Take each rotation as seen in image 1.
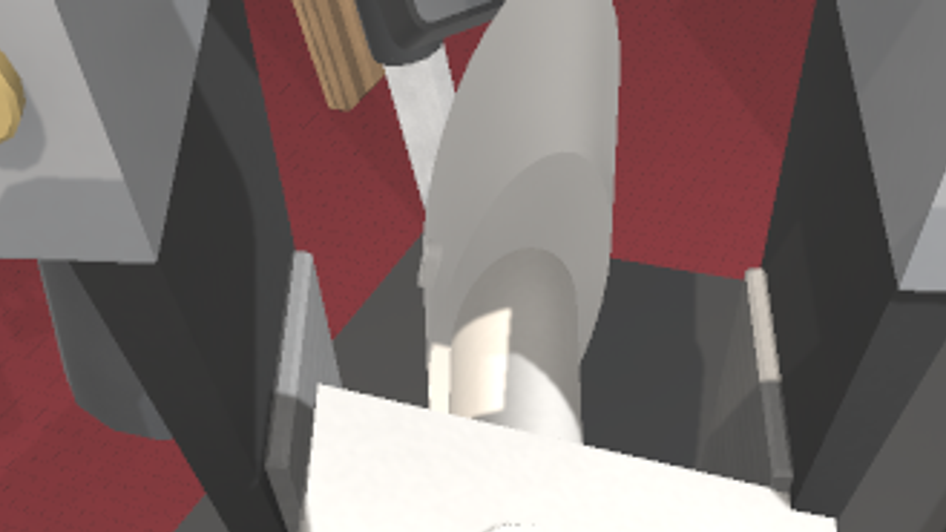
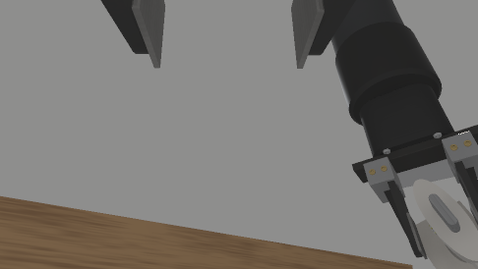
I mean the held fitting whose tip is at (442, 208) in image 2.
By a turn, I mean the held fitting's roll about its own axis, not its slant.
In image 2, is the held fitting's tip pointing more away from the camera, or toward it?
Toward

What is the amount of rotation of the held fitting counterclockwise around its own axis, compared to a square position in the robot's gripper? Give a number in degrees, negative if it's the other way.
-16

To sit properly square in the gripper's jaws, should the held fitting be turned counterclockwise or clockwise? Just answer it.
Counterclockwise
